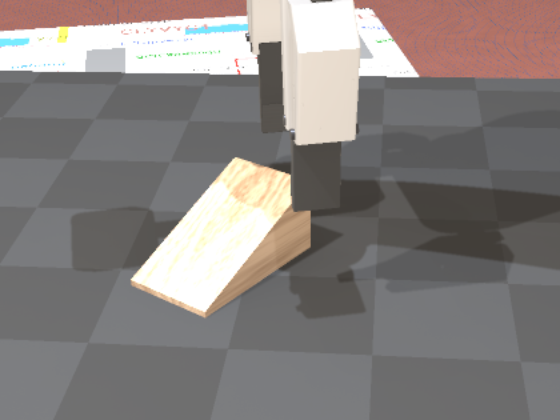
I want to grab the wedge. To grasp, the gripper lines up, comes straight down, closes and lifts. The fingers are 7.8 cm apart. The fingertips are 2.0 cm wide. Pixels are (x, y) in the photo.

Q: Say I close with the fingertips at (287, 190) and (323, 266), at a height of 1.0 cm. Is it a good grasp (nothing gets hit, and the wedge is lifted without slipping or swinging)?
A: No
